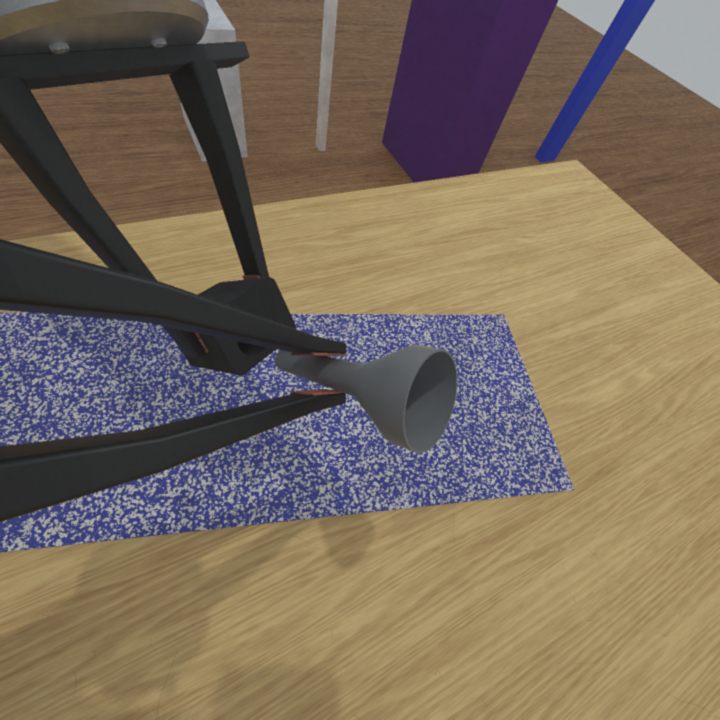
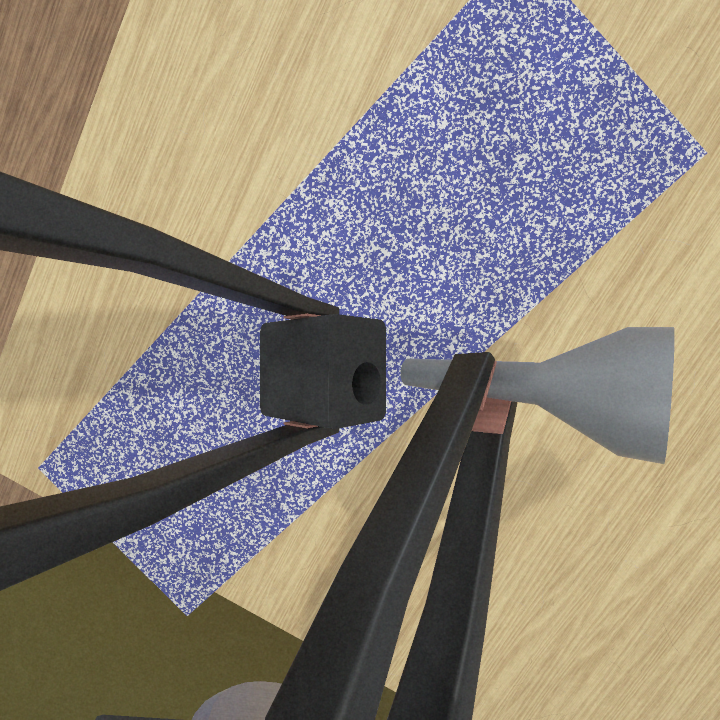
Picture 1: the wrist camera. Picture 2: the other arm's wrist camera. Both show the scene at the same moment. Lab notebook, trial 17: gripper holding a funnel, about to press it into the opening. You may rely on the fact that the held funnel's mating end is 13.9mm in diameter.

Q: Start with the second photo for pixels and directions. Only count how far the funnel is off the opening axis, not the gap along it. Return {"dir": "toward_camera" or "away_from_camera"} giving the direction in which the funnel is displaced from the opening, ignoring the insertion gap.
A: {"dir": "away_from_camera"}
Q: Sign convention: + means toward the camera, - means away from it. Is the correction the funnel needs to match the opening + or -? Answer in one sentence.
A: The correction is +.
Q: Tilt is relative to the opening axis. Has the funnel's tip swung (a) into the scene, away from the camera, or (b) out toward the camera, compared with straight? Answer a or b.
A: b
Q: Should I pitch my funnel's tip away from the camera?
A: Yes.
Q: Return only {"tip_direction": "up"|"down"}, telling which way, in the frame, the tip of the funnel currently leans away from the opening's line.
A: {"tip_direction": "up"}
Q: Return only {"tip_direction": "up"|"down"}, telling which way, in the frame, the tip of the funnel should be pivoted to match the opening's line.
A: {"tip_direction": "down"}
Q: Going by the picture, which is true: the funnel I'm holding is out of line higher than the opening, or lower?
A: higher
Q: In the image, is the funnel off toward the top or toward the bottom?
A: Top
